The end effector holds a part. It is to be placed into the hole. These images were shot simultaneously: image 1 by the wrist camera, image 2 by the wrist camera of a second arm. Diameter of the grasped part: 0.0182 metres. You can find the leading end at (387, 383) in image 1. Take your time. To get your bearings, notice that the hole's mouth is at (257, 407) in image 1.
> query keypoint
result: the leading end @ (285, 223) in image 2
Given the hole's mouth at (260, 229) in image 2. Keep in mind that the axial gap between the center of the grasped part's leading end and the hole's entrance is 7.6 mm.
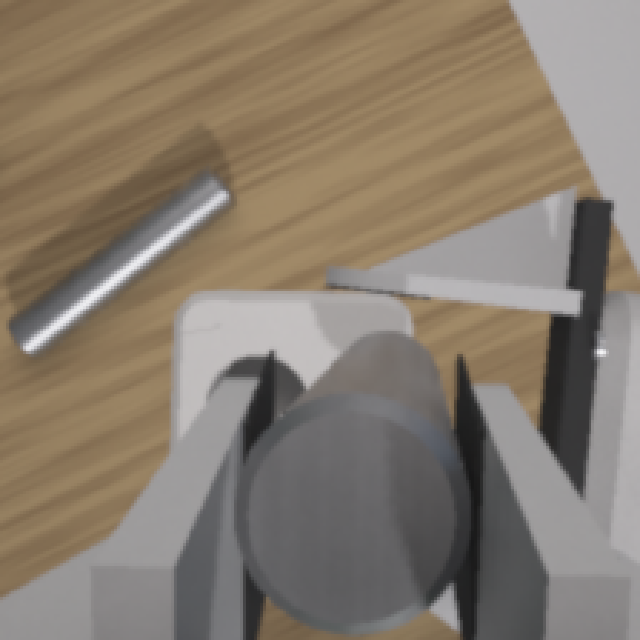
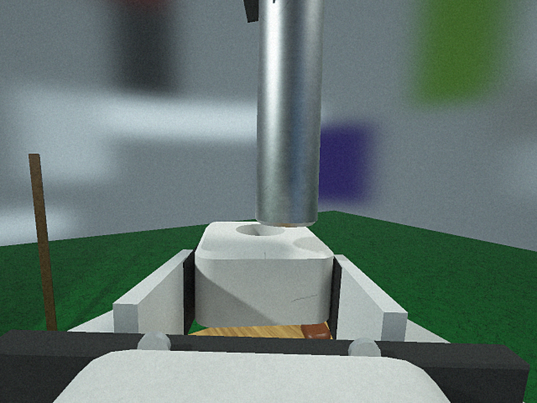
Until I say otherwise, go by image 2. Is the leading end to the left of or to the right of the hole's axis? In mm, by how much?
8.4 mm right
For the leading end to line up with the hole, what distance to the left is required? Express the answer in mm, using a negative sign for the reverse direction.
+8.4
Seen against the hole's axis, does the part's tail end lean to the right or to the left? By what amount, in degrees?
0.9 deg left
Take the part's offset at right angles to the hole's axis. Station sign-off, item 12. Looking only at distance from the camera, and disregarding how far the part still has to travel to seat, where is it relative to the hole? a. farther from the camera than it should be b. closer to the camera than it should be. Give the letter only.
b
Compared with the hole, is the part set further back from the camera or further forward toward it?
Further forward
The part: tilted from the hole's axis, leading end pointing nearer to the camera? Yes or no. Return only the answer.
yes
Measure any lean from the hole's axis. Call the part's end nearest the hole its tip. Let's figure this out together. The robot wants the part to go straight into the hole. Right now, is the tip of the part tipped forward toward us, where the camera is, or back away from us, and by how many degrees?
Forward toward us, 3.7 degrees.
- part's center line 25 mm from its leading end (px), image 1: (382, 402)
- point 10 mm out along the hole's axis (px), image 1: (251, 415)
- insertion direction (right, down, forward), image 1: [-0.02, 0.07, 1.00]
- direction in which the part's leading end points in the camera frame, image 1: [0.05, 0.07, 1.00]
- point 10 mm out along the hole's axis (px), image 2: (261, 203)
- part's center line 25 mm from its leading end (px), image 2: (288, 137)
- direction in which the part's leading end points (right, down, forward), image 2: [-0.02, 1.00, 0.07]
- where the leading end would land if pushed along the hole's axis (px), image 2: (284, 247)
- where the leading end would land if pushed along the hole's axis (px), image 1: (385, 379)
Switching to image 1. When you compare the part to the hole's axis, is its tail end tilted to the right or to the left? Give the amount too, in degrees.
3.8 deg left
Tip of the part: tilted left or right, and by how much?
Right by 3.8°
